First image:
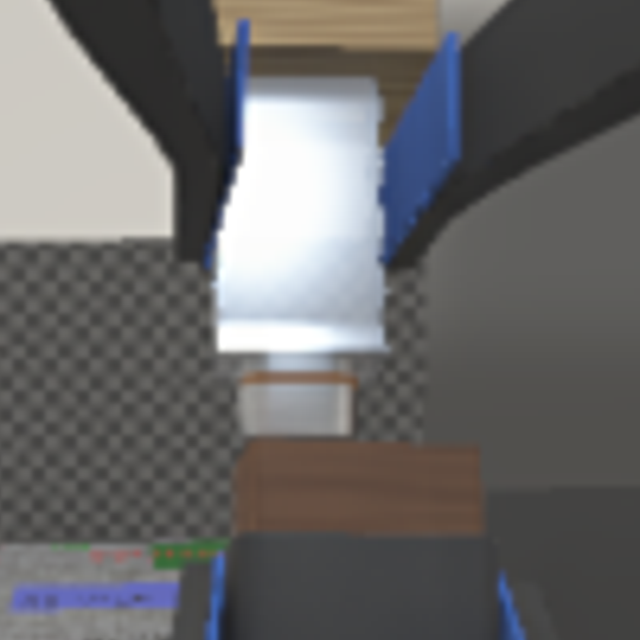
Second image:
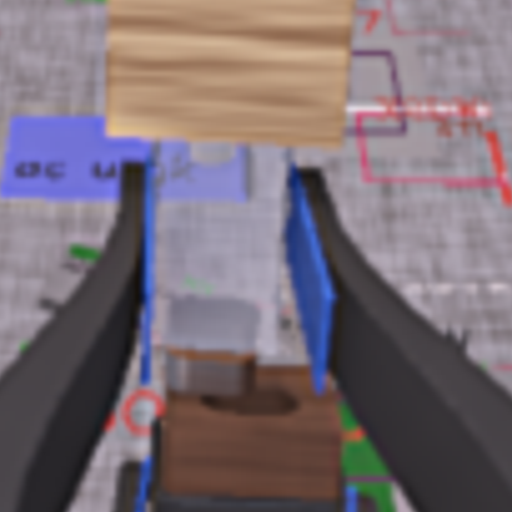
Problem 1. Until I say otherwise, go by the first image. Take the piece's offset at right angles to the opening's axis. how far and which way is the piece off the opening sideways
5.3 mm left
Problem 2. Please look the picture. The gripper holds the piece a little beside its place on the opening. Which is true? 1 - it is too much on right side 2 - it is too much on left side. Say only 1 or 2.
2
